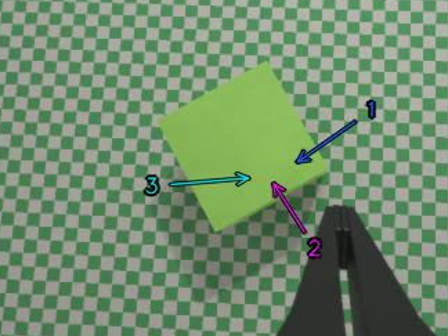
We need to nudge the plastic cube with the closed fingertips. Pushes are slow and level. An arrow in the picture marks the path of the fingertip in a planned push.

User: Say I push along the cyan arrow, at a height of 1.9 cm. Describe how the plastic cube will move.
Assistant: It slides, and turns counterclockwise by about 20° (seen from above).
